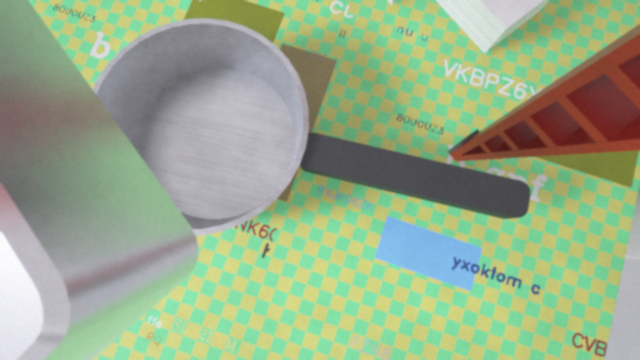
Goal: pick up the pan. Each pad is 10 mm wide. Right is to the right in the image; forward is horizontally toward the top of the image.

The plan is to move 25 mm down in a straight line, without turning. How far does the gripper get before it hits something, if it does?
All the way
